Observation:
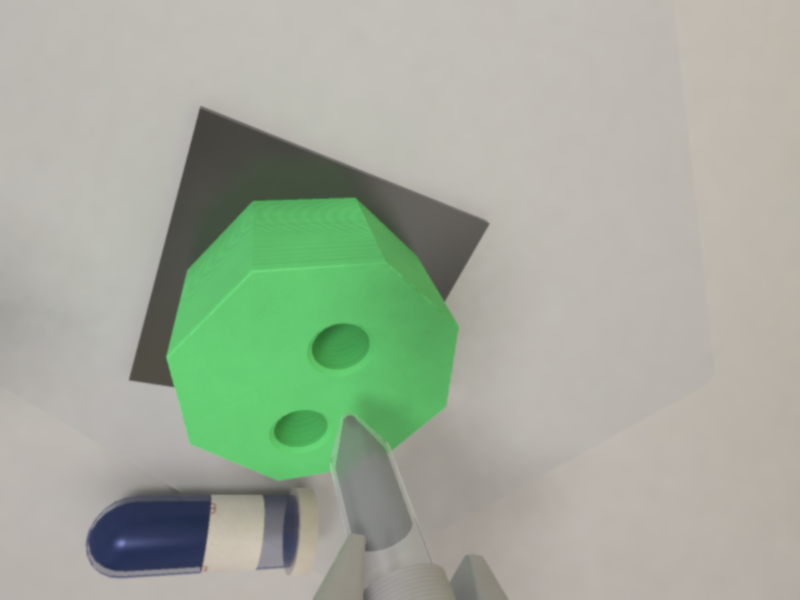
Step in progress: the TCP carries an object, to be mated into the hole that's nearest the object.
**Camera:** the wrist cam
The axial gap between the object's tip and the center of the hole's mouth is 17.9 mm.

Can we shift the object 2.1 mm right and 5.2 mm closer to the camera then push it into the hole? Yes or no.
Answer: No. Tilt the object's back end 4° left, pivoting on its tip. Then make that move, and slide it straight in.

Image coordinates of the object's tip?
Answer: (348, 417)

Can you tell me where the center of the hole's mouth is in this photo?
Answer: (341, 350)

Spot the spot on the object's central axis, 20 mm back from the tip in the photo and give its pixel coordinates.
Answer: (370, 490)

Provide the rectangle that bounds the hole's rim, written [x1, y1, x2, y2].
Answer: [312, 326, 370, 372]

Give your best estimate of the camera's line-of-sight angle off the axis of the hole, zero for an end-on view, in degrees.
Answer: 40

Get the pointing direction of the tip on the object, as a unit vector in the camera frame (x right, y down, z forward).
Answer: [-0.31, -0.54, 0.78]

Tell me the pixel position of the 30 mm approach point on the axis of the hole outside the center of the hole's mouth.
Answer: (363, 440)

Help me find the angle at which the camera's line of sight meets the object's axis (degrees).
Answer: 49

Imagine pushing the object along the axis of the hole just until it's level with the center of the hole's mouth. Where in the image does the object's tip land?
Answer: (337, 367)

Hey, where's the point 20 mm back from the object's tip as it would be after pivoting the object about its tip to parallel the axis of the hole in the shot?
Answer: (364, 491)
